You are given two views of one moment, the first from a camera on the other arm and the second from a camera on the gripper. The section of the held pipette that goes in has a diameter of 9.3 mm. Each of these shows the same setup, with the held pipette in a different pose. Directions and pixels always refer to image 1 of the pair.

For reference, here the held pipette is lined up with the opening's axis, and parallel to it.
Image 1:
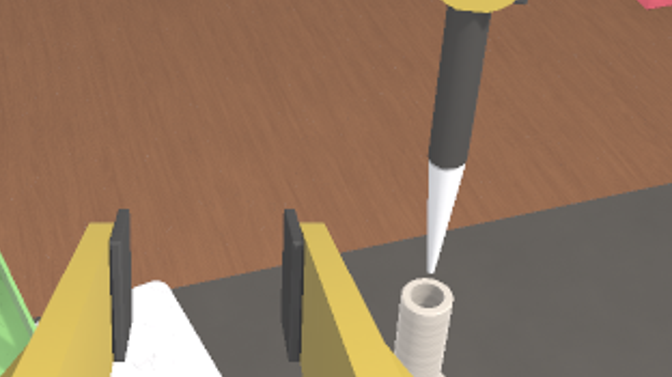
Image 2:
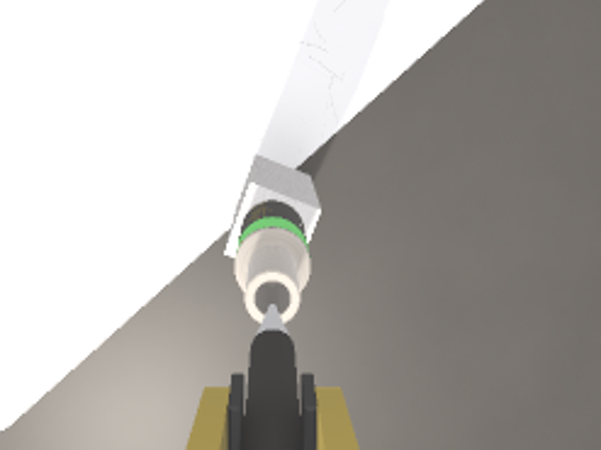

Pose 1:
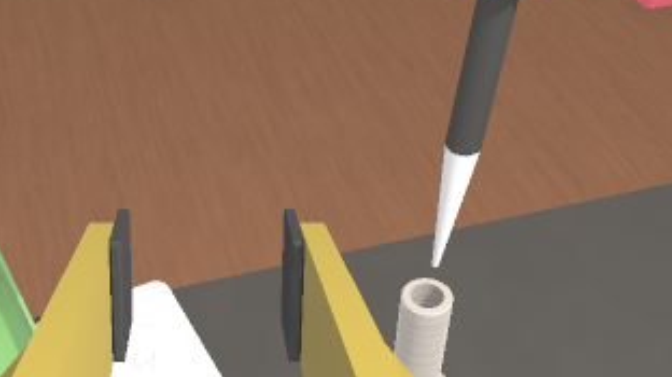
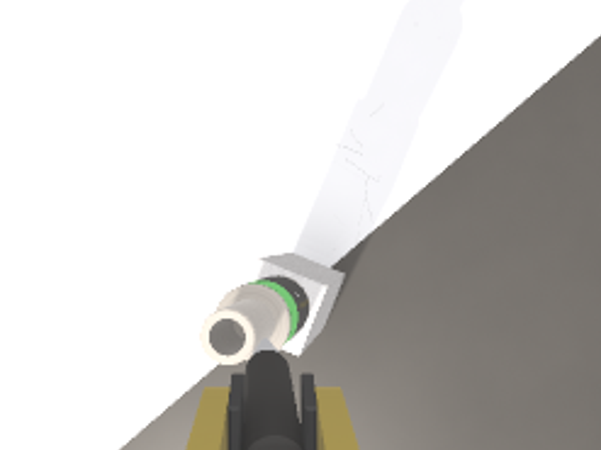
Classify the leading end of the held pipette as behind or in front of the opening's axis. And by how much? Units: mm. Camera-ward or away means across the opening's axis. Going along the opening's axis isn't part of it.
Behind, 10.3 mm

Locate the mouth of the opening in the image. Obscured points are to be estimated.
[427, 295]

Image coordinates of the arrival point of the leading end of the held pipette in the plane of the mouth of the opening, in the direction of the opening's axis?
[434, 271]

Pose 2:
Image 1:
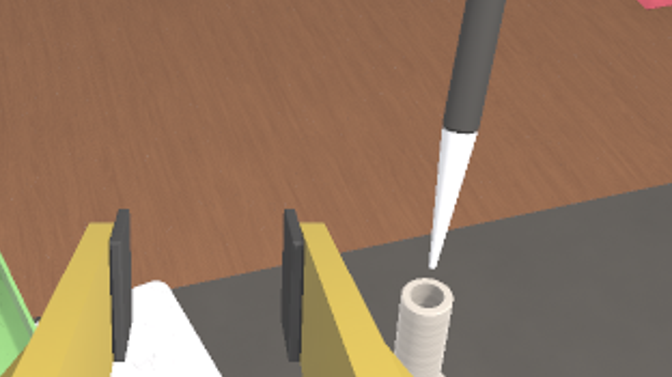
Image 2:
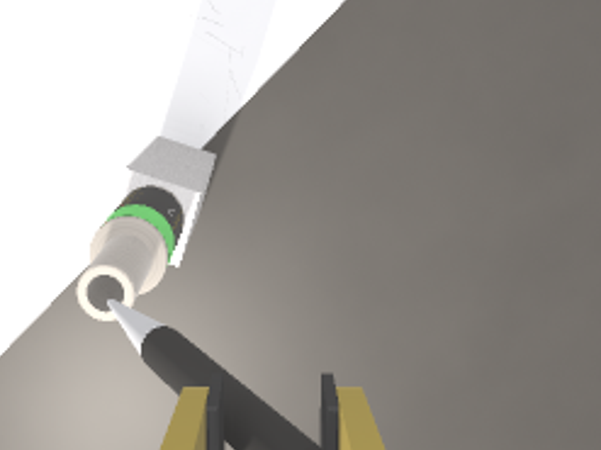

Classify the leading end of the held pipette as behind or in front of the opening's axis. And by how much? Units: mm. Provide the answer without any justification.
Behind, 2.6 mm

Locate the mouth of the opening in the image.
[427, 295]

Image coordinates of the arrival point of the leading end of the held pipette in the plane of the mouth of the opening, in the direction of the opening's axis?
[428, 289]

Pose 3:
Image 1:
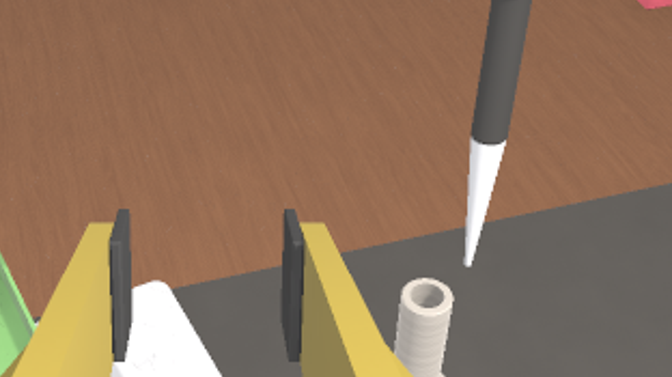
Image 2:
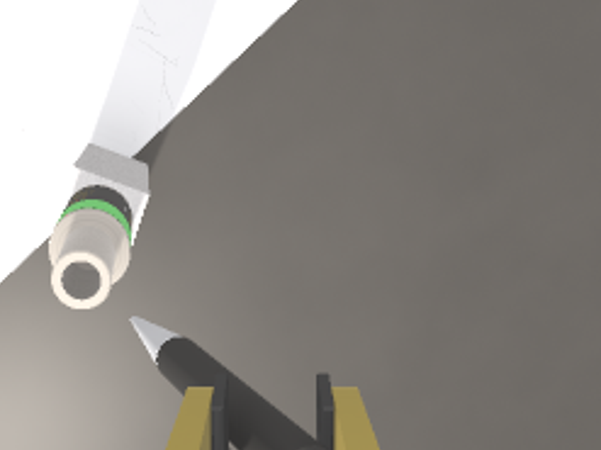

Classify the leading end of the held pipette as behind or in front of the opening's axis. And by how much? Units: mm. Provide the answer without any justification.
Behind, 12.4 mm

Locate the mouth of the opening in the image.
[427, 295]

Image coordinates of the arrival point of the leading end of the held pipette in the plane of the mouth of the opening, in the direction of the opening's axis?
[466, 271]

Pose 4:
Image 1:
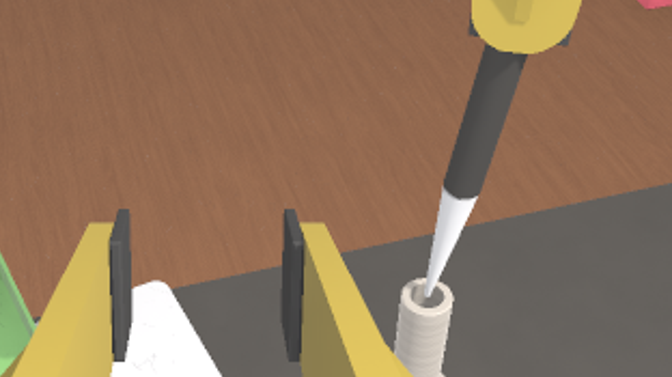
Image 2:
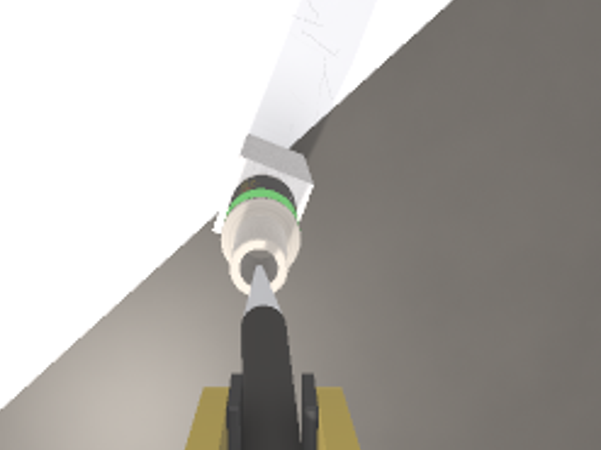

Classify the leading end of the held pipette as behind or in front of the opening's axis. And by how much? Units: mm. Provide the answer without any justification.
Behind, 0.2 mm

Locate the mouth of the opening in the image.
[427, 295]

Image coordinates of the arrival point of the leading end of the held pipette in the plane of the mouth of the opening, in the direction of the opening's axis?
[427, 295]

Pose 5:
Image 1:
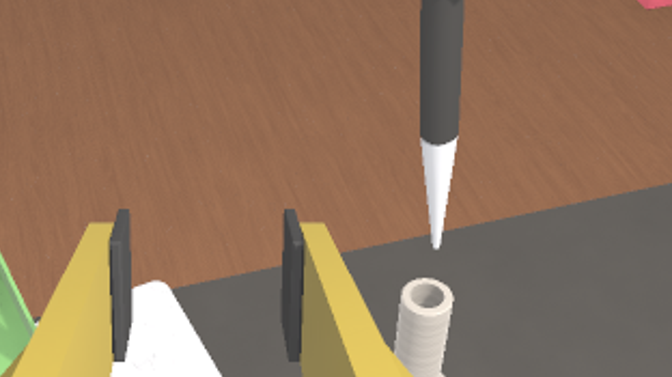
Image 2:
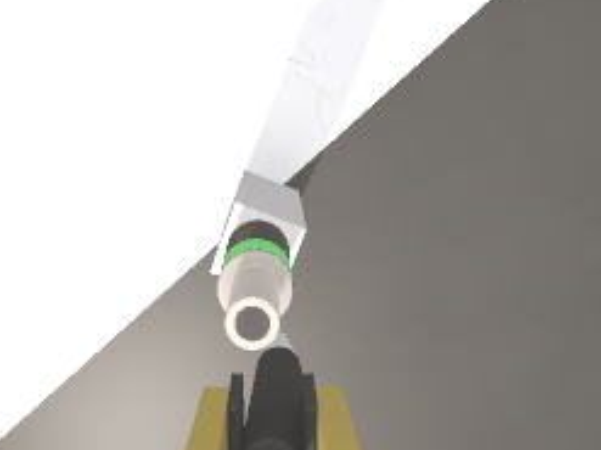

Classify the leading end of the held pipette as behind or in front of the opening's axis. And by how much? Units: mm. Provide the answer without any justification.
Behind, 7.8 mm

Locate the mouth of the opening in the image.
[427, 295]

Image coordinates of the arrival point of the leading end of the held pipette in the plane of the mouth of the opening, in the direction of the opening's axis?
[431, 276]
